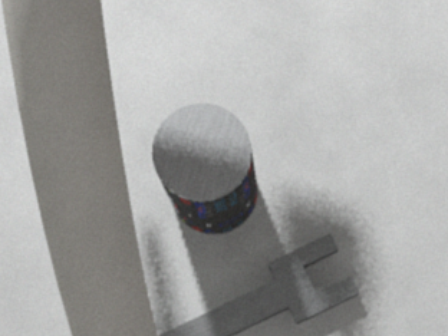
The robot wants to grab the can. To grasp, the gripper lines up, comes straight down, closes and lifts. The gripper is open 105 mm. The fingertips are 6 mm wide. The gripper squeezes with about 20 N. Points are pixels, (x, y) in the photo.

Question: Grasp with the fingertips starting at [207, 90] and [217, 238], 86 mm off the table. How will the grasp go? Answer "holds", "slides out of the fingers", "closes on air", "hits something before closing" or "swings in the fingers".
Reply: holds
